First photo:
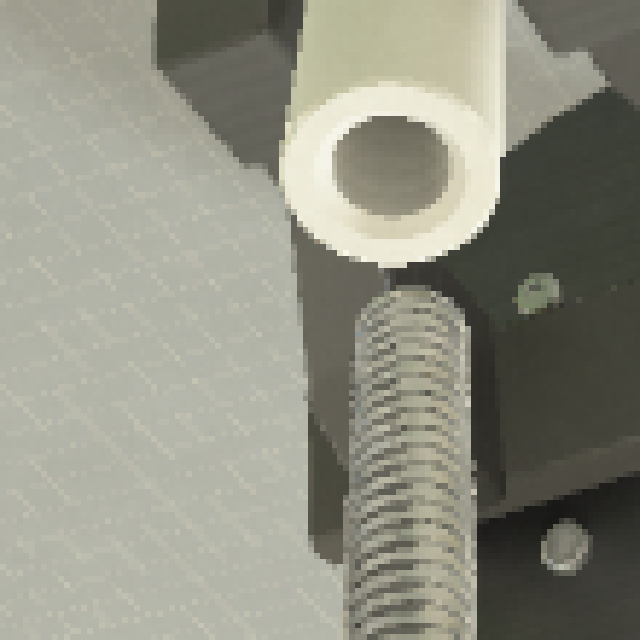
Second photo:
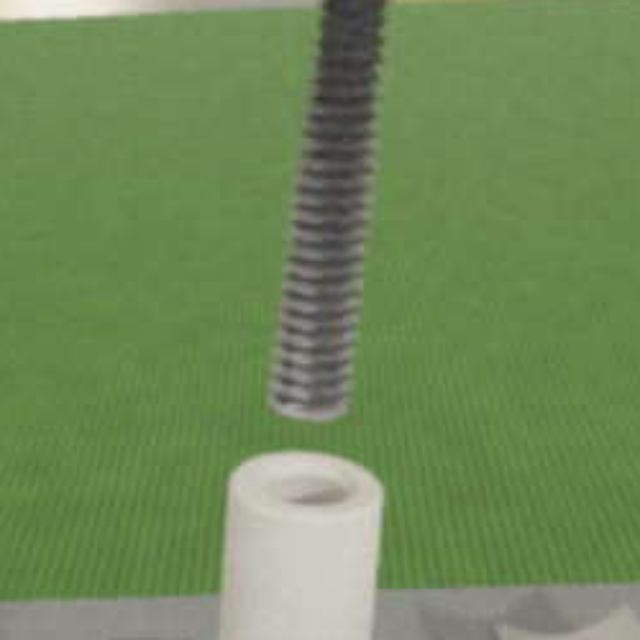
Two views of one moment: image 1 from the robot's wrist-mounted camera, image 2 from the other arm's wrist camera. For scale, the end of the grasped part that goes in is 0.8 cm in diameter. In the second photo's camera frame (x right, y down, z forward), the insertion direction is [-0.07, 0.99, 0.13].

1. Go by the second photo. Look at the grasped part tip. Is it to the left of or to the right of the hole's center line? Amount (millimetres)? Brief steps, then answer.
Tip at (307, 407), hole at (306, 481)
Gap along the axis ≈ 10.2 mm
Pushed straight in, it lands at (300, 507)
Its miss has a component of 4.4 px to the left
Scale that way ≈ 9.95 px/mm
Offset = 4.4 / 9.95 = 0.4 mm
=> Left, 0.4 mm

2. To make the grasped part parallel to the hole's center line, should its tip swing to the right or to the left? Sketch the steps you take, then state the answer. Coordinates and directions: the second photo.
Tip at (307, 407)
30 mm back along its center line: (343, 98)
If it were straight, that would be at (331, 96)
The difference has a component of 12.7 px to the right
At about 10.79 px/mm, that's 12.7 / 10.79 = 1.2 mm
Its tail end leans asin(1.2 / 30) = 2° that way, so its tip points to the left
=> Right

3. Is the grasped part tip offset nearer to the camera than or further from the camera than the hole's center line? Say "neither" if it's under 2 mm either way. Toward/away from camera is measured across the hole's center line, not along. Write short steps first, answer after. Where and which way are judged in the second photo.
The second photo: tip at (307, 407), hole at (306, 481)
The first photo: tip at (411, 331), hole at (390, 175)
Let g be the gap along the axis, d the offset away from the second photo's camera, and s the offset to the right in the second photo
s ≈ -0.4 mm
In the second photo it looks 6.9 mm out along the axis: 0.91 g + 0.41 d = 6.9
In the first photo it looks 10.3 mm out along the axis: 0.57 g - 0.73 d - 0.38 s = 10.3
Solving: g = 10.2 mm, d = -5.9 mm
=> Nearer
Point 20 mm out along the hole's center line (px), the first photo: (374, 356)
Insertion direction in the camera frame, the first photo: [0.01, -0.40, 0.92]
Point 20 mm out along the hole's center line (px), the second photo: (320, 293)
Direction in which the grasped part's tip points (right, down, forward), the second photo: [-0.11, 0.98, 0.13]
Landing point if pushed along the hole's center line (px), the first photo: (417, 242)

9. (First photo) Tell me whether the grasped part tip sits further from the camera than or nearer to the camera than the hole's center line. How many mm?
Further, 5.5 mm

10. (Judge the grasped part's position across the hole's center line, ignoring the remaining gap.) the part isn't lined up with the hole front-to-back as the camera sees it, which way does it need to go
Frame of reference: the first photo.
forward, toward the camera

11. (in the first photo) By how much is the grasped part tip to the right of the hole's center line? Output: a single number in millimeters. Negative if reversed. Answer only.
2.3

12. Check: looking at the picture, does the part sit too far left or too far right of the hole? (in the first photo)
Too far right
